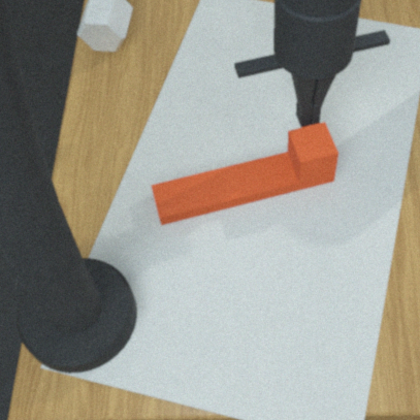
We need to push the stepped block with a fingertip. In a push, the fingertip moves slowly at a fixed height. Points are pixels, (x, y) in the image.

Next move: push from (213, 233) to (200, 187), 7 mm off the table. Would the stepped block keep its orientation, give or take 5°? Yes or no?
No

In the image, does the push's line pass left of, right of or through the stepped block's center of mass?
Left of it

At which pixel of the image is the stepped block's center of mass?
(266, 173)

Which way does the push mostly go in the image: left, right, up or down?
up
